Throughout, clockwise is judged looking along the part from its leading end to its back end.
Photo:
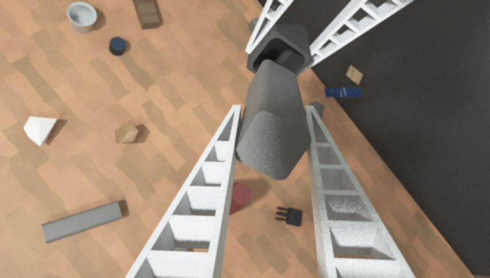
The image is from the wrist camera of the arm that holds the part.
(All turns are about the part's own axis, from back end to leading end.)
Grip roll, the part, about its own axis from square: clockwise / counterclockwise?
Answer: Counterclockwise
